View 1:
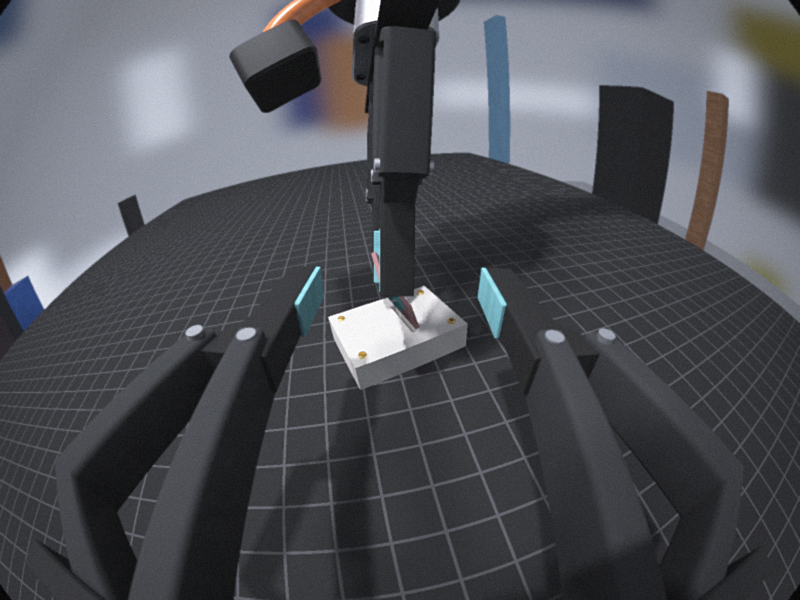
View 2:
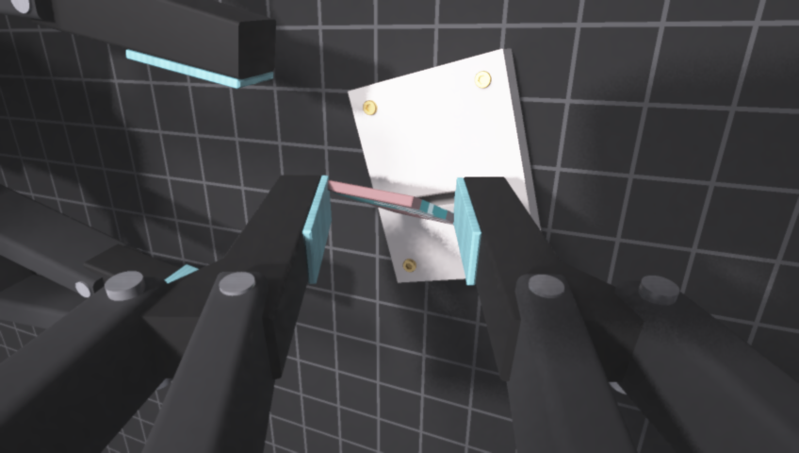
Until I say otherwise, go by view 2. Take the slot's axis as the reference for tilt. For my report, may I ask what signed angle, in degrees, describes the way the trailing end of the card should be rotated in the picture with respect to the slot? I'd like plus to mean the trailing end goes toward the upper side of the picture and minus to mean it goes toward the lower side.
-26°
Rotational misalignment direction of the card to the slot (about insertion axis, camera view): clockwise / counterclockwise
clockwise
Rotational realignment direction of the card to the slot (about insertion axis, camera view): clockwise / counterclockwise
counterclockwise
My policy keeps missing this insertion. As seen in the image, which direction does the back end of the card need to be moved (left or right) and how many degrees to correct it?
Right, 13 degrees
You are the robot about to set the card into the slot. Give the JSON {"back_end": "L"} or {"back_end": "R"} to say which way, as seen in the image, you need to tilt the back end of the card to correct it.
{"back_end": "R"}
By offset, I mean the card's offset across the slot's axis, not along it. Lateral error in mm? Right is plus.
-2.4 mm
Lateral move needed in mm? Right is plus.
2.4 mm
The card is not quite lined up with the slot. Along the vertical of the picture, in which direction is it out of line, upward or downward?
Downward
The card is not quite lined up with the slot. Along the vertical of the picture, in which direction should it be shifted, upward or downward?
Upward
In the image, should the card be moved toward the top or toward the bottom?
Top
